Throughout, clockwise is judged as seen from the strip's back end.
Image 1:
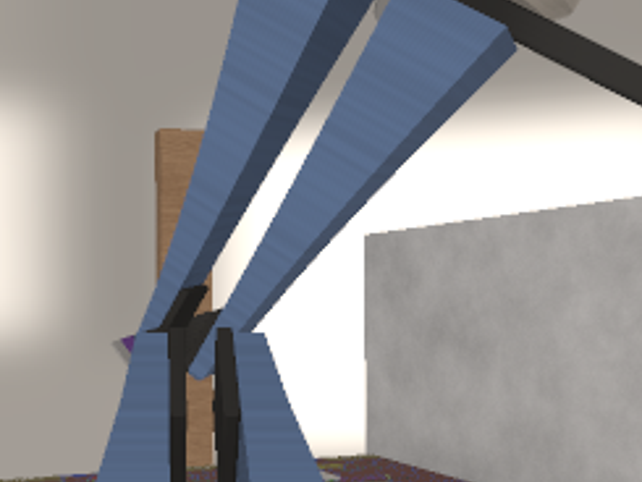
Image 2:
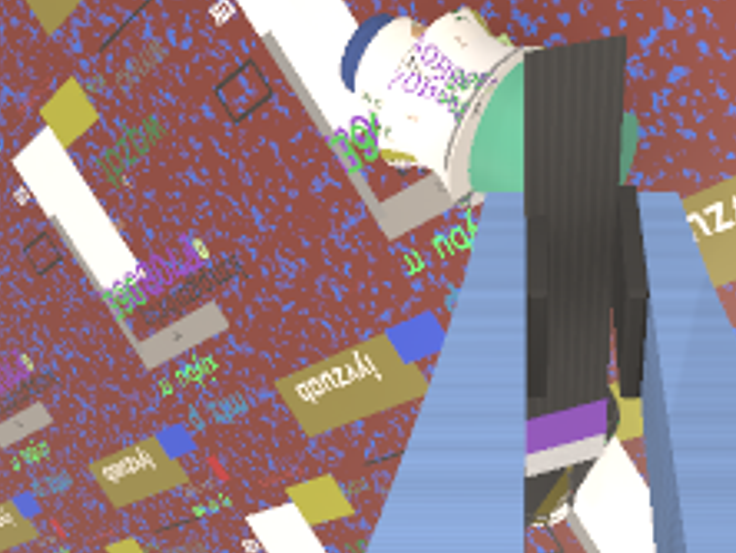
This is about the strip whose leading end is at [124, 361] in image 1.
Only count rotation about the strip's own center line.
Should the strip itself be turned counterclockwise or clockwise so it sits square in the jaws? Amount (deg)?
20° clockwise

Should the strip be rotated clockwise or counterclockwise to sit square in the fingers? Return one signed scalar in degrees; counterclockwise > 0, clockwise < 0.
-20
